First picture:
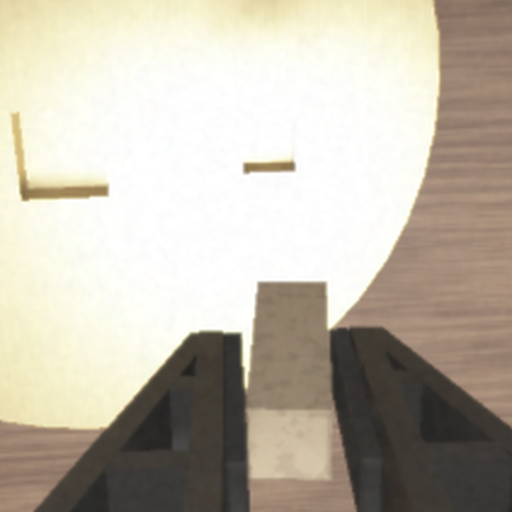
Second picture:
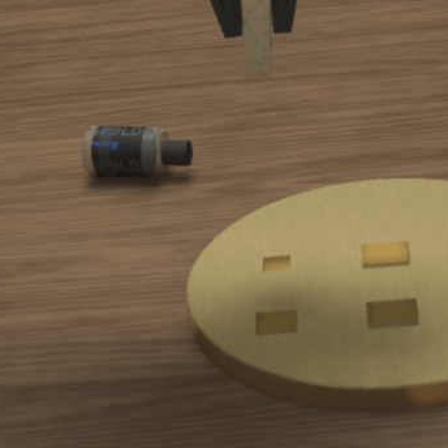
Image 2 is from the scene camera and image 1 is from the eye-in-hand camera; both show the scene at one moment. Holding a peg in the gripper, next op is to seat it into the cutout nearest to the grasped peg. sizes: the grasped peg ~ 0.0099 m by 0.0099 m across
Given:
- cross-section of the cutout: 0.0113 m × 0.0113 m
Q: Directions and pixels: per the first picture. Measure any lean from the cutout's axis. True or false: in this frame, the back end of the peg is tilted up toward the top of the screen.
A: False
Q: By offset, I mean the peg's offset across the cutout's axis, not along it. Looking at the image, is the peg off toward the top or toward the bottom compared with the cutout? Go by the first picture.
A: It's off toward the bottom of the image.
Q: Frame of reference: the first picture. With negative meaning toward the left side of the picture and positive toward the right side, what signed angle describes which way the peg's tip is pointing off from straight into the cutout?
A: +4°
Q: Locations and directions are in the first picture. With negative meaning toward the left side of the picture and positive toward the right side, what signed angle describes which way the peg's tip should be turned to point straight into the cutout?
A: -4°
